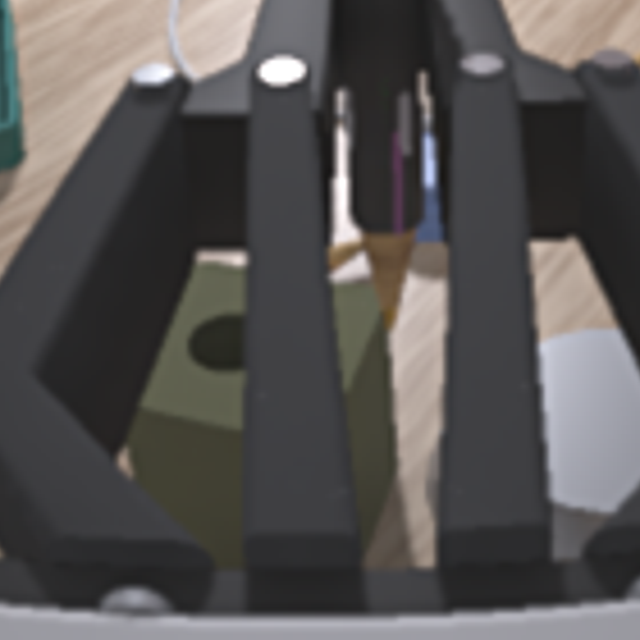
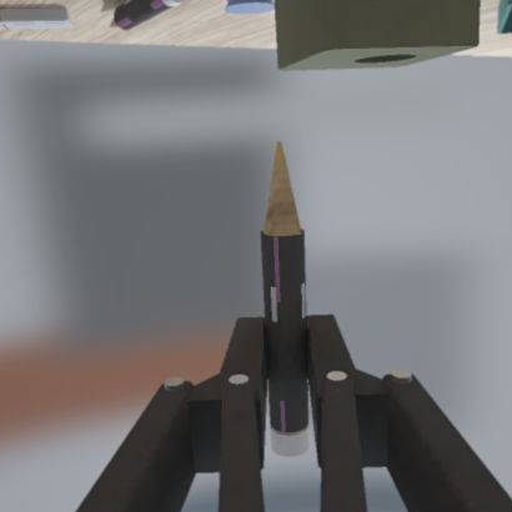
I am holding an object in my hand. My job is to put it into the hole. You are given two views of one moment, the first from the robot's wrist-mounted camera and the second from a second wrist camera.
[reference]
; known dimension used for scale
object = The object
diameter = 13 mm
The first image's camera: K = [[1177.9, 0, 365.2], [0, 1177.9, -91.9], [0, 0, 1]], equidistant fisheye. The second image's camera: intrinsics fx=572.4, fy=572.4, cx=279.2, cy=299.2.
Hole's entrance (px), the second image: (385, 58)
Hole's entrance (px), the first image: (231, 342)
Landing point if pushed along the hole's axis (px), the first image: (396, 412)
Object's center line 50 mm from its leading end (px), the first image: (382, 85)
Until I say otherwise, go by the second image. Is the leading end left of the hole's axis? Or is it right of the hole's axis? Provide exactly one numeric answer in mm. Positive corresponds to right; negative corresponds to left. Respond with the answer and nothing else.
-31
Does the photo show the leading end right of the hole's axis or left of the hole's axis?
Left
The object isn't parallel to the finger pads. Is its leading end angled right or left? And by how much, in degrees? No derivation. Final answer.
0°
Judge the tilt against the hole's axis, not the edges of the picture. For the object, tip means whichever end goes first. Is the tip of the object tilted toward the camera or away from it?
toward
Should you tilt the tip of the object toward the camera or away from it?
away
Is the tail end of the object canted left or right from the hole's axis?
Left
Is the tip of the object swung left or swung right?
It's swung right.
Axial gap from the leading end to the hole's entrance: 22 mm
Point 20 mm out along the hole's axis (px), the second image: (385, 127)
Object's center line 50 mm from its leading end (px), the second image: (285, 310)
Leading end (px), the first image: (391, 329)
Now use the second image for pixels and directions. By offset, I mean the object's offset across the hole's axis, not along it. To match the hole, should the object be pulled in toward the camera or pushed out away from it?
Pushed out
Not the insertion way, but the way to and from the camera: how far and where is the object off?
25 mm too close to the camera
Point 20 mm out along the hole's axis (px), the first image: (218, 268)
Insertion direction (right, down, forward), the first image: [0.06, 0.92, 0.38]
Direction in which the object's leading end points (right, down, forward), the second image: [-0.04, -0.94, -0.33]
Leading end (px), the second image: (279, 141)
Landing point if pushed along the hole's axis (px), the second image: (274, 56)
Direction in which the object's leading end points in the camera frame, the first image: [0.04, 0.94, 0.33]
